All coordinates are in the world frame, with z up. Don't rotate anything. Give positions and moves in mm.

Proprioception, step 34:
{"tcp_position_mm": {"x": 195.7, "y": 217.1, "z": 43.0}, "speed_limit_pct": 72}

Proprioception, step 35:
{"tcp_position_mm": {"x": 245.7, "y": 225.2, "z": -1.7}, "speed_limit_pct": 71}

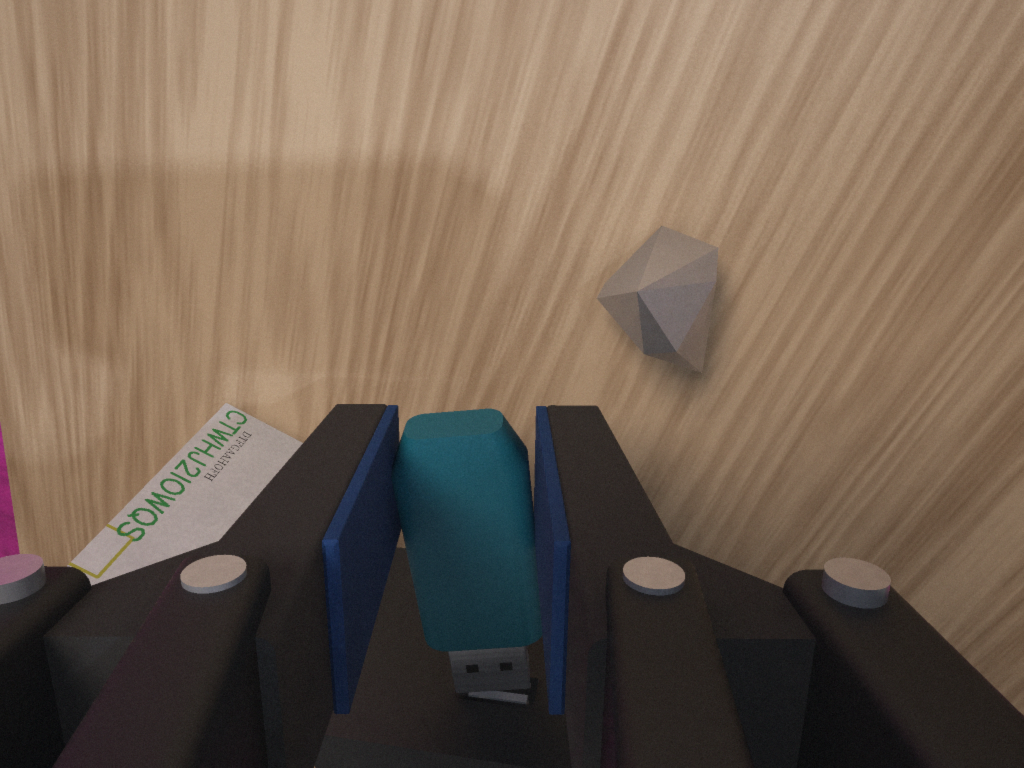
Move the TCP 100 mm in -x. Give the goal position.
{"x": 145.7, "y": 225.2, "z": -1.7}
